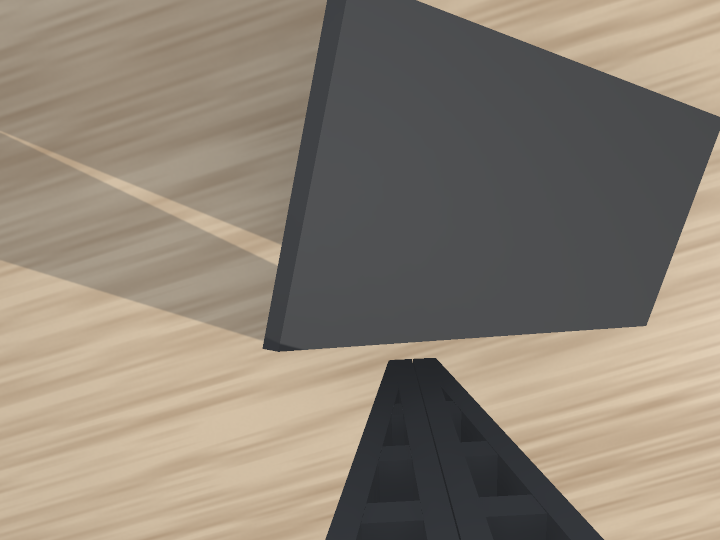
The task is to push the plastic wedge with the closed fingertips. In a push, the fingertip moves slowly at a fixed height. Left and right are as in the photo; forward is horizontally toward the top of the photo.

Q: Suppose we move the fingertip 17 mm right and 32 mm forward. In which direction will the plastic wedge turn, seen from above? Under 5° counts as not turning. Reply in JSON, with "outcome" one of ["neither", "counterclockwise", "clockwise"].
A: {"outcome": "counterclockwise"}

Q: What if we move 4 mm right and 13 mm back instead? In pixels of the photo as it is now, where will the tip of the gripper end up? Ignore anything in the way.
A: (431, 450)

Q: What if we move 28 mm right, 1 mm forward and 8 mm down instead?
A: (546, 368)
